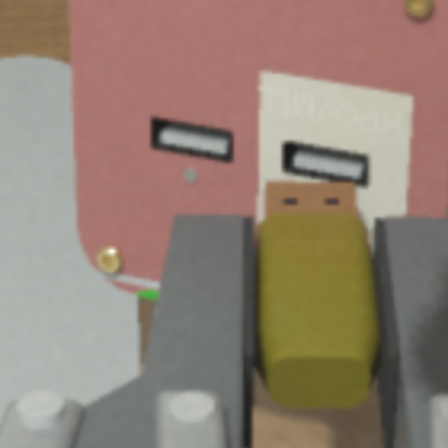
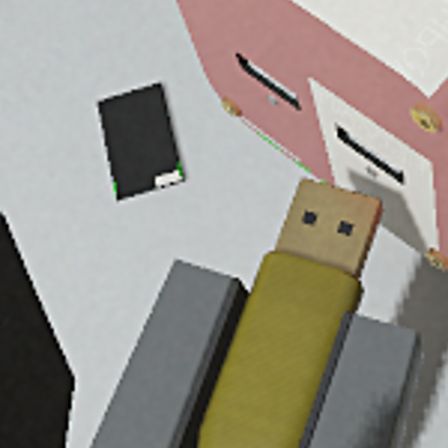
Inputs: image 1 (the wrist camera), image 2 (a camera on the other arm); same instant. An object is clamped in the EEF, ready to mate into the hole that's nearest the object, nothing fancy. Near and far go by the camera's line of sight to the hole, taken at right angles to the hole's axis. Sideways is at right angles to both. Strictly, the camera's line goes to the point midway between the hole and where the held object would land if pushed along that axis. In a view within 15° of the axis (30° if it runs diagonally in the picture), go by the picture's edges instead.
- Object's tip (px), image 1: [309, 195]
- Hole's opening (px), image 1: [325, 164]
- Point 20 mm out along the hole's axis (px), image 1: [273, 226]
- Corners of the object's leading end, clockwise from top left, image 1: [264, 180], [355, 181], [354, 211], [264, 210]
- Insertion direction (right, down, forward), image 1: [0.36, -0.44, 0.83]
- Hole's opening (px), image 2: [370, 154]
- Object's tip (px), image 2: [342, 193]
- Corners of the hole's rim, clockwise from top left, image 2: [334, 122], [403, 171], [405, 186], [338, 138]
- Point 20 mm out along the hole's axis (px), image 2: [277, 258]
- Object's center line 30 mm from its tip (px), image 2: [272, 391]
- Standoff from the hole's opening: 6.4 mm
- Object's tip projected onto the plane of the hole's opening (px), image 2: [371, 160]
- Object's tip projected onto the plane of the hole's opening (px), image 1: [325, 176]
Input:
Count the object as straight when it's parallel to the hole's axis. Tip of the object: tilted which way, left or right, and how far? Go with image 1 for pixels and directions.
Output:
19° to the left
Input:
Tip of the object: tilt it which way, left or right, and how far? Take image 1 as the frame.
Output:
19° to the right
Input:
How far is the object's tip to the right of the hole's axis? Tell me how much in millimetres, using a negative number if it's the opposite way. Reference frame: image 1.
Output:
+1.1
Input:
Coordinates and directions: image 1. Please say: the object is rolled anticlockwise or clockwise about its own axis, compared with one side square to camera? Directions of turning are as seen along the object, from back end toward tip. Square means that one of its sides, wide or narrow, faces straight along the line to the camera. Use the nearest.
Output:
Clockwise
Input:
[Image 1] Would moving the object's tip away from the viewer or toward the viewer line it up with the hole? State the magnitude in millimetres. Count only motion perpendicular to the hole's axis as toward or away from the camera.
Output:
Toward, 1.5 mm
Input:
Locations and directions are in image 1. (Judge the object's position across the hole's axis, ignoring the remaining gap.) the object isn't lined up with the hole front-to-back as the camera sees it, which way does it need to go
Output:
forward, toward the camera
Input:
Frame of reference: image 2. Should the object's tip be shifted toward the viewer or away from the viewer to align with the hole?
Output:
Toward
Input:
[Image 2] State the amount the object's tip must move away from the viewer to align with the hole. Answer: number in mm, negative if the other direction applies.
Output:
-1.7
